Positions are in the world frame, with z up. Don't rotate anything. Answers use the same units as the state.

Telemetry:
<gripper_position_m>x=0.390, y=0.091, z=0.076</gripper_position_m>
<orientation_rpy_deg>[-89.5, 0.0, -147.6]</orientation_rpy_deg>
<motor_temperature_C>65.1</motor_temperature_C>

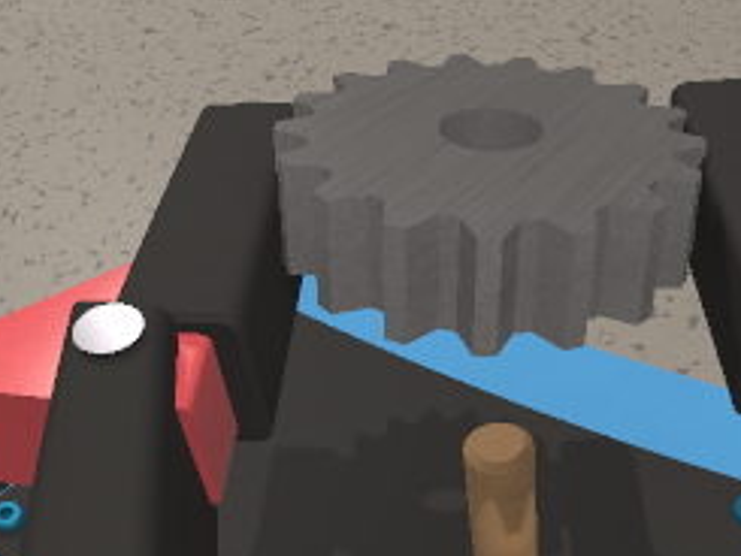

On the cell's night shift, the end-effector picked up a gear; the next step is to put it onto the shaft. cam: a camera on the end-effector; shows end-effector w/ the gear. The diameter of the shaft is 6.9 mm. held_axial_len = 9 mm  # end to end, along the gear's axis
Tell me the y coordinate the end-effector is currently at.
0.091
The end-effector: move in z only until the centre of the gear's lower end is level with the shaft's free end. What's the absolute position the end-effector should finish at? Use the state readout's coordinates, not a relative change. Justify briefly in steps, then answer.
Now at x=0.390, y=0.091, z=0.076
Move by x=0.000, y=0.000, z=-0.026
x: 0.390 + 0.000 = 0.390
y: 0.091 + 0.000 = 0.091
z: 0.076 - 0.026 = 0.050
=> x=0.390, y=0.091, z=0.050
